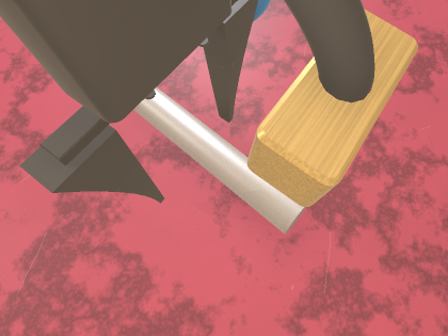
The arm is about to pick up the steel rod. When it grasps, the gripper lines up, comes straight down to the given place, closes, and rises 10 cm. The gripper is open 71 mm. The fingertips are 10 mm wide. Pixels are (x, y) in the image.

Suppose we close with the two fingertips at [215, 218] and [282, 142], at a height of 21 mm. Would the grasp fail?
Yes.
